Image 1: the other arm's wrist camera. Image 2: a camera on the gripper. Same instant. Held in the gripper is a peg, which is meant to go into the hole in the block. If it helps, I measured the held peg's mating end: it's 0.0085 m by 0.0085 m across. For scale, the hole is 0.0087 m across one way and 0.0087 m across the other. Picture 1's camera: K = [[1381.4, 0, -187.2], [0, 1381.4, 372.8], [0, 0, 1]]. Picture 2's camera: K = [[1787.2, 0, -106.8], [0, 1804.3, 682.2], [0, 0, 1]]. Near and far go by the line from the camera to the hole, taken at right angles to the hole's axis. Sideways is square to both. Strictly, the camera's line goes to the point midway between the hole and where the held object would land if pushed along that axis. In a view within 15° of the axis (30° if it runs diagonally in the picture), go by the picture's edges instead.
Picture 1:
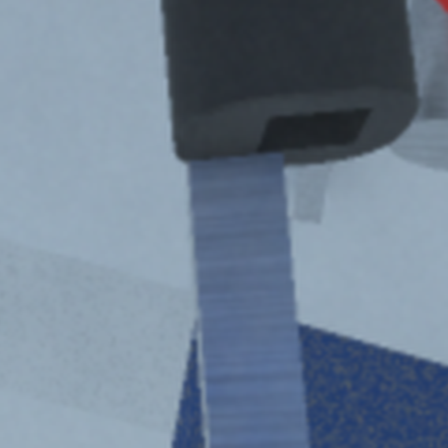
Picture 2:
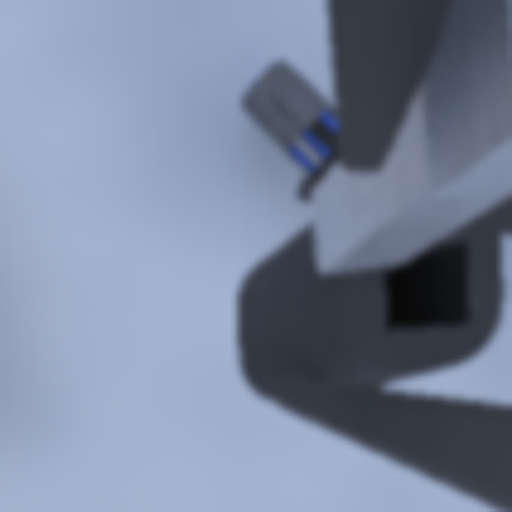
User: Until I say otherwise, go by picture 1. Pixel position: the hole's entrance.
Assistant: (312, 130)
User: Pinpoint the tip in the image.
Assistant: (232, 171)
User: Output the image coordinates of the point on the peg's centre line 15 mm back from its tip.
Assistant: (244, 324)
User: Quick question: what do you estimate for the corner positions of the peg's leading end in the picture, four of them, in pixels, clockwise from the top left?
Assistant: (187, 161), (282, 152), (274, 180), (185, 188)
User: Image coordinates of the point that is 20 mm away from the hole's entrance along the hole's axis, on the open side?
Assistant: (336, 346)
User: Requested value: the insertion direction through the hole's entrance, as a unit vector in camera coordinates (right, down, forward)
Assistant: [-0.03, -0.98, 0.21]
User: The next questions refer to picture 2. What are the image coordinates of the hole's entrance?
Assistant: (426, 285)
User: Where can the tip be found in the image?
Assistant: (356, 227)
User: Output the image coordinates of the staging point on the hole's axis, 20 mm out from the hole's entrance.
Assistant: (483, 259)
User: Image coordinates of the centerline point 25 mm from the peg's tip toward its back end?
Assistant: (408, 184)
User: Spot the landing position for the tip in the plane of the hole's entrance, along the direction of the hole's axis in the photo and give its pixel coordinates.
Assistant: (354, 228)
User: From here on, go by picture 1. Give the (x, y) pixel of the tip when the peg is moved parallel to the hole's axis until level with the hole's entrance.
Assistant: (231, 165)
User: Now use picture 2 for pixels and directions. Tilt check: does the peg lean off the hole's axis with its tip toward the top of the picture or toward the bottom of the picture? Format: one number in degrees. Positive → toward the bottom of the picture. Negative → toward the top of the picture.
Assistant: 1
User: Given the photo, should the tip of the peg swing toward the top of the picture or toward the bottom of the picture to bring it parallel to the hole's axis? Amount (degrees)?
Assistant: 1 deg up
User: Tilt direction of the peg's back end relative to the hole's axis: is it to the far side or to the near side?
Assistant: near side
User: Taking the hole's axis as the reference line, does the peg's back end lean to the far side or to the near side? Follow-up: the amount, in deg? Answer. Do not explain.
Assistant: 2 deg to the near side
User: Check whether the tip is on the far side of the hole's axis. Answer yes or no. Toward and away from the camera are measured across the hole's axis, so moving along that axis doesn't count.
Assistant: no
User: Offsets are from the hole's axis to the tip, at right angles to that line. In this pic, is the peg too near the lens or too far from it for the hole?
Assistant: Too near
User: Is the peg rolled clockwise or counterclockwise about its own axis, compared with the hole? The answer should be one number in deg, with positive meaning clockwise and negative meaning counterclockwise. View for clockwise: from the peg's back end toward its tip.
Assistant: -3
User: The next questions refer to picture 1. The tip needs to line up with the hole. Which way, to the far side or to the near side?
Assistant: near side
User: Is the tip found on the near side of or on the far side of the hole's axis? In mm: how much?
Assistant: 6.1 mm to the far side
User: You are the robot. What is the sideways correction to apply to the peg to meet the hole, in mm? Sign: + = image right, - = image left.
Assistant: +7.4 mm
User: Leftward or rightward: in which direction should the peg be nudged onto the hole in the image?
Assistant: Rightward
